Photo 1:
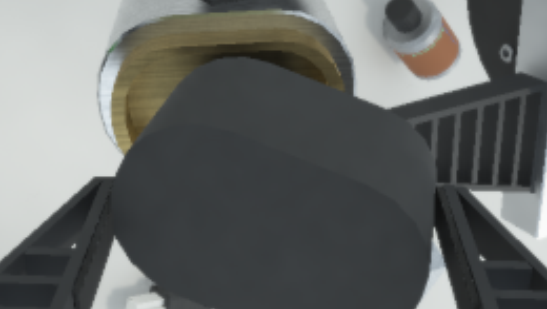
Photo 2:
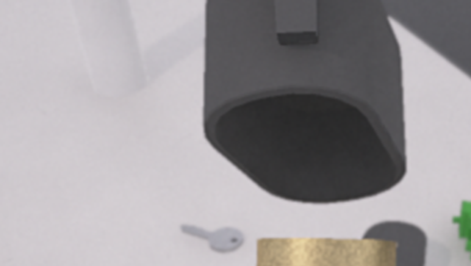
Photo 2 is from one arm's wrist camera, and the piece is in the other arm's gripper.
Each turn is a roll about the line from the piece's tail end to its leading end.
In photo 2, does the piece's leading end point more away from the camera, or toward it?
Toward

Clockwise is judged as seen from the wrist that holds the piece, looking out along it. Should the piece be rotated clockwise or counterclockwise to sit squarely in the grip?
Counterclockwise
